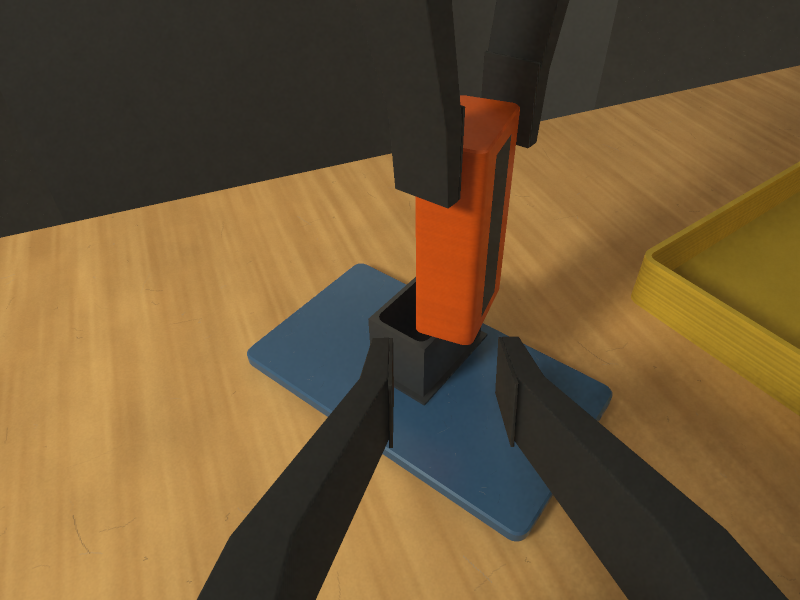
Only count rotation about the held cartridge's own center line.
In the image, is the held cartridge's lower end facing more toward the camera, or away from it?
Away
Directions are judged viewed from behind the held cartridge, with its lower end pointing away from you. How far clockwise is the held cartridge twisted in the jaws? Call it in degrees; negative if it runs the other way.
-13.8
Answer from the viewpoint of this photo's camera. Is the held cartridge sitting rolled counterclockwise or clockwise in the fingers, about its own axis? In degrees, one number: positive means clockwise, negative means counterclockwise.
-13.8
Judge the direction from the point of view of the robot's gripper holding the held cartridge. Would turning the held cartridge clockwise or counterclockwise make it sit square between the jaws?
Clockwise
